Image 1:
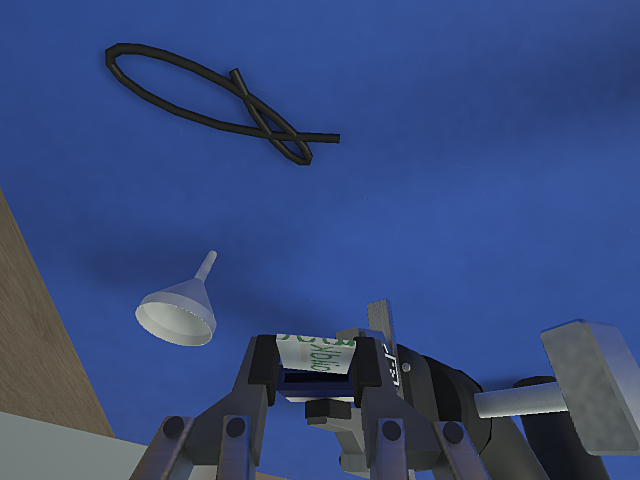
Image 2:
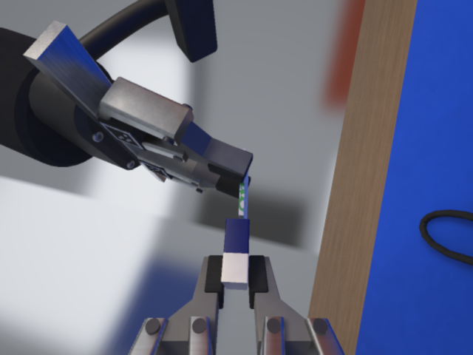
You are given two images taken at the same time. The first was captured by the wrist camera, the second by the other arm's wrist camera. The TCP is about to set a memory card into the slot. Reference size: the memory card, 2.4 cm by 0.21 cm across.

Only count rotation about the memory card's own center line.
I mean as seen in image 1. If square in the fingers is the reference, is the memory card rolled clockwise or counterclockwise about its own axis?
Clockwise

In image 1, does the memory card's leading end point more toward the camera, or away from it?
Away

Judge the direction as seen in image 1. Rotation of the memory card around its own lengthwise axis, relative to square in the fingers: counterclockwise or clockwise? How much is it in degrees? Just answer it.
4.3° clockwise

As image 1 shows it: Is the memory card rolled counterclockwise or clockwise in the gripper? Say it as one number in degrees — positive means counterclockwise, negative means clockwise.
-4.3
